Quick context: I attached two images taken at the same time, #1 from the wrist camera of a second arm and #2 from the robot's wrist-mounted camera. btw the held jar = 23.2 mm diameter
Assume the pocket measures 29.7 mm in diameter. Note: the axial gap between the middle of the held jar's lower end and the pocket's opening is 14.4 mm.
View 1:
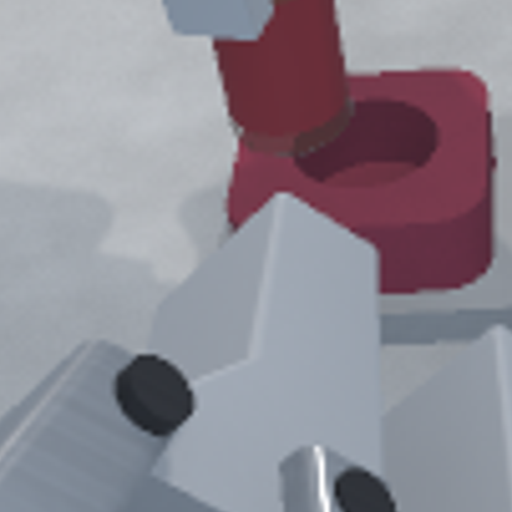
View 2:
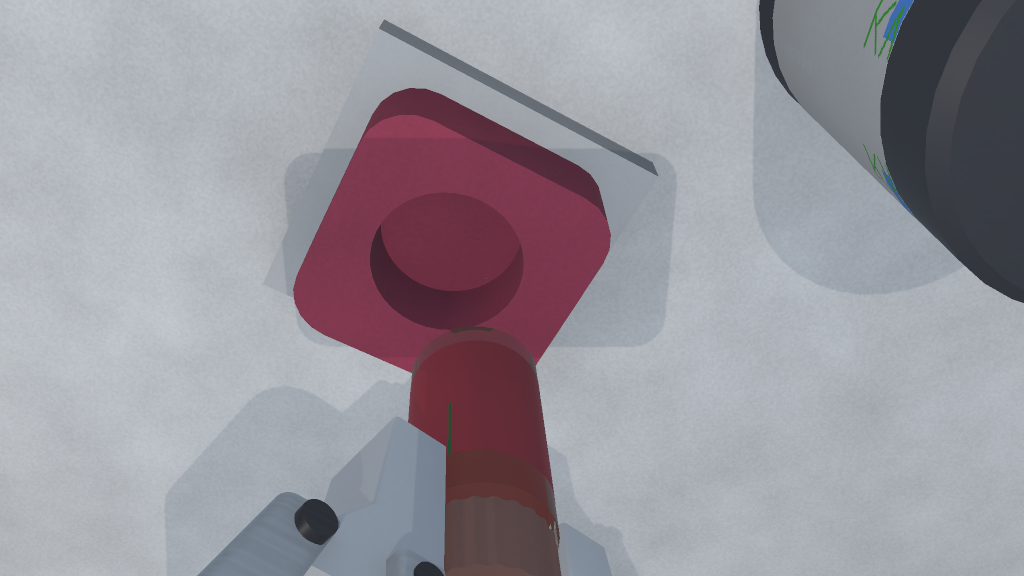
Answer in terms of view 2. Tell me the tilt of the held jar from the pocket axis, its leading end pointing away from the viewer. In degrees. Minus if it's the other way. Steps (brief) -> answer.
Leading end at (474, 372)
30 mm back along its center line: (478, 484)
If it were straight, that would be at (468, 480)
The difference has a component of 2.7 px away from the viewer
At about 4.92 px/mm, that's 2.7 / 4.92 = 0.5 mm
Its rear end leans asin(0.5 / 30) = 1° that way, so its leading end points toward the viewer
Answer: -1
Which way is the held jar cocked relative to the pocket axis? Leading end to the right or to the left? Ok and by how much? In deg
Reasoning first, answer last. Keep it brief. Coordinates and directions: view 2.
Leading end at (474, 372)
30 mm back along its center line: (478, 484)
If it were straight, that would be at (468, 480)
The difference has a component of 10.4 px to the right
At about 6.38 px/mm, that's 10.4 / 6.38 = 1.6 mm
Its rear end leans asin(1.6 / 30) = 3° that way, so its leading end points to the left
Answer: Left, 3°
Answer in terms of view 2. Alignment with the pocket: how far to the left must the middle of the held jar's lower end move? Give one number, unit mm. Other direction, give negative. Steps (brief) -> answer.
Leading end at (474, 372), pocket at (446, 264)
Gap along the axis ≈ 14.4 mm
Pushed straight in, it lands at (476, 332)
Its miss has a component of 36.0 px to the right
Scale that way ≈ 5.08 px/mm
Offset = 36.0 / 5.08 = 7.1 mm
Answer: 7.1
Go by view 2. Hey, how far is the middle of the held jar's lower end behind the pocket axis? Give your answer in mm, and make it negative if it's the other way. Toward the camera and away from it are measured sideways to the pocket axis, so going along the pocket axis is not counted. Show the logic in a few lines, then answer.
View 2: leading end at (474, 372), pocket at (446, 264)
View 1: leading end at (293, 123), pocket at (365, 142)
Let g be the gap along the axis, d the offset away from view 2's camera, and s the offset to the right in view 2
s ≈ 7.1 mm
In view 2 it looks 19.5 mm out along the axis: 0.46 g + 0.89 d - 0.04 s = 19.5
In view 1 it looks 5.7 mm out along the axis: 0.81 g - 0.13 d - 0.57 s = 5.7
Solving: g = 14.4 mm, d = 14.8 mm
Answer: 14.8
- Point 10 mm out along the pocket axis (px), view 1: (358, 101)
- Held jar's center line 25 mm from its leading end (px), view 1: (272, 17)
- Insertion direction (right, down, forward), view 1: [0.11, 0.87, 0.48]
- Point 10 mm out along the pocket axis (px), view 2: (443, 288)
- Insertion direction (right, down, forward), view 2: [0.00, -0.48, 0.88]
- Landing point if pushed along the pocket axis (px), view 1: (304, 182)
